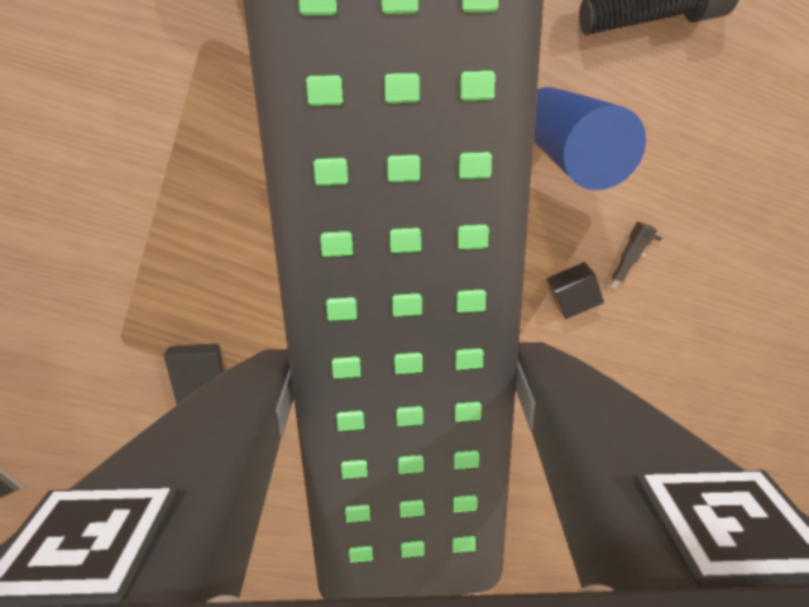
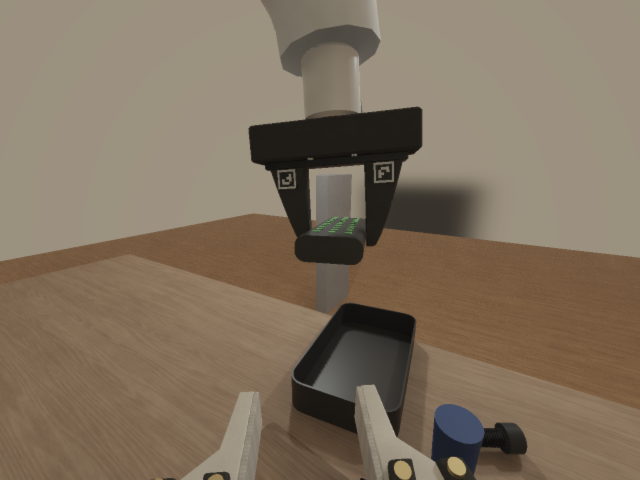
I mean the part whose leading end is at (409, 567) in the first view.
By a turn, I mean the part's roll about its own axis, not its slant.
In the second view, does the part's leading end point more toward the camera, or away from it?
toward

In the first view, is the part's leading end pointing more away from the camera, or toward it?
away

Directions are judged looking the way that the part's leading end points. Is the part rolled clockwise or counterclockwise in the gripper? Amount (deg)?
counterclockwise, 5 deg

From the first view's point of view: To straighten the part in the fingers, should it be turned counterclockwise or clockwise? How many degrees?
clockwise, 5 deg
